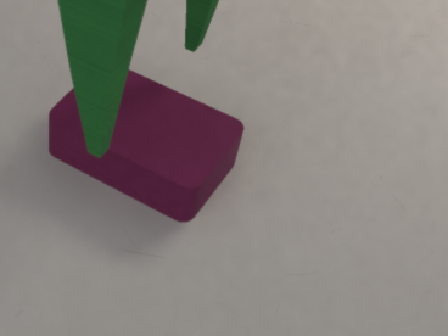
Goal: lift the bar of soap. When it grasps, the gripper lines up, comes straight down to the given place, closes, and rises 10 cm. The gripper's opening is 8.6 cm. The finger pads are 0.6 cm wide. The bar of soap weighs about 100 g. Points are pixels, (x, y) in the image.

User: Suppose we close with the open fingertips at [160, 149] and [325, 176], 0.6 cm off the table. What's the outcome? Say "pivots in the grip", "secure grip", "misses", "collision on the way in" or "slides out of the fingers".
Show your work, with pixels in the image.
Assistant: Way in: a finger hits the bar of soap at [163, 125].
Answer: collision on the way in
